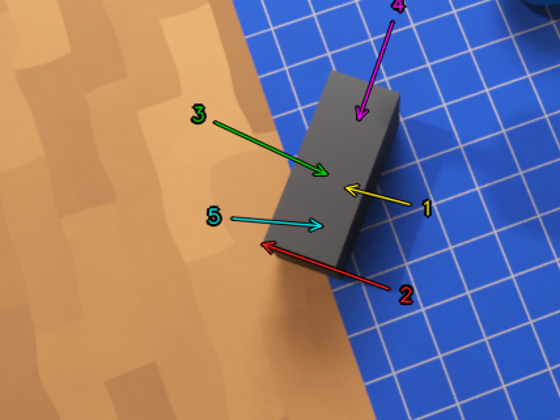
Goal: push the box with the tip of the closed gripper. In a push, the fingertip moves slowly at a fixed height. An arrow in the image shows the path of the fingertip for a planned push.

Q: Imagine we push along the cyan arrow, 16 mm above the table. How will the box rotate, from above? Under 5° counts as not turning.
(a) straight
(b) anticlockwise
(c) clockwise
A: b
